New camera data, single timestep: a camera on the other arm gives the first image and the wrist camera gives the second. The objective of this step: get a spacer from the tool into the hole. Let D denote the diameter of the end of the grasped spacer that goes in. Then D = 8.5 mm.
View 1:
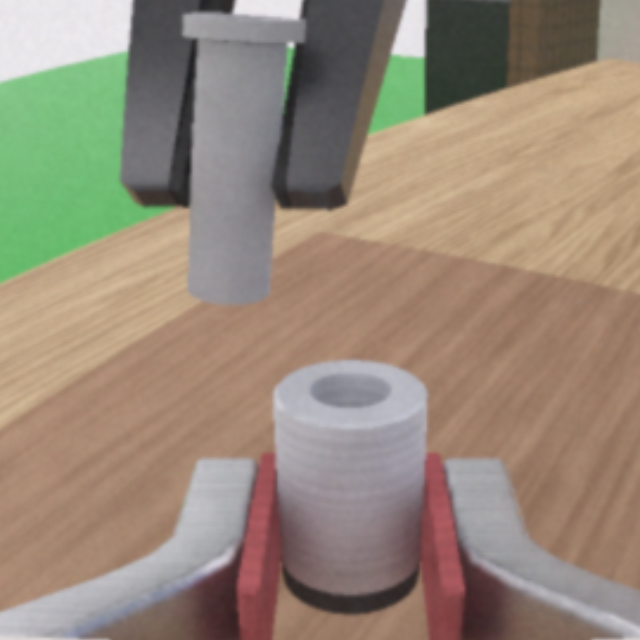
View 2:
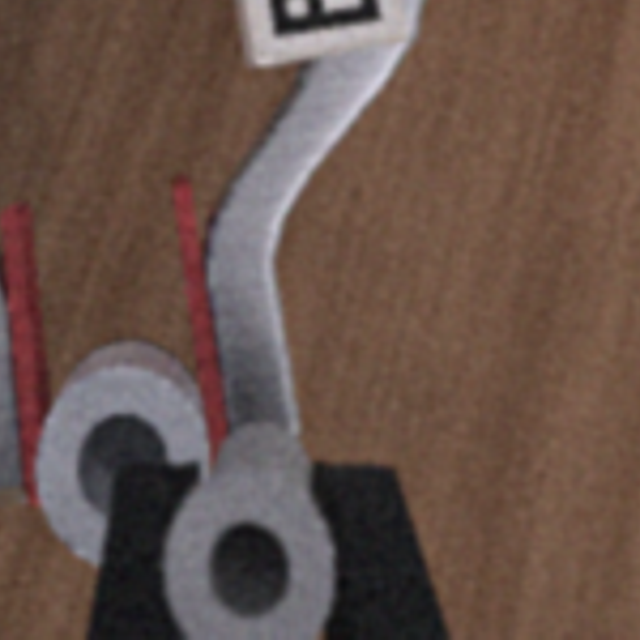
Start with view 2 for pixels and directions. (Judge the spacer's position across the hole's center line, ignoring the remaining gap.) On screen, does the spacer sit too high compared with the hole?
Yes

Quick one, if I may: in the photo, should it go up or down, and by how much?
Down, 1 mm

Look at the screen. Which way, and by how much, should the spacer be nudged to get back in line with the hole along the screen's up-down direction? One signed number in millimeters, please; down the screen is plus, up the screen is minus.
+1 mm

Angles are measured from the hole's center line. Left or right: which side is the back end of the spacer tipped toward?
Left

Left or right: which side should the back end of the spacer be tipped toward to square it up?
Right

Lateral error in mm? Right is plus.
13 mm

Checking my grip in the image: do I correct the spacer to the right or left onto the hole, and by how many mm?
Left, 13 mm
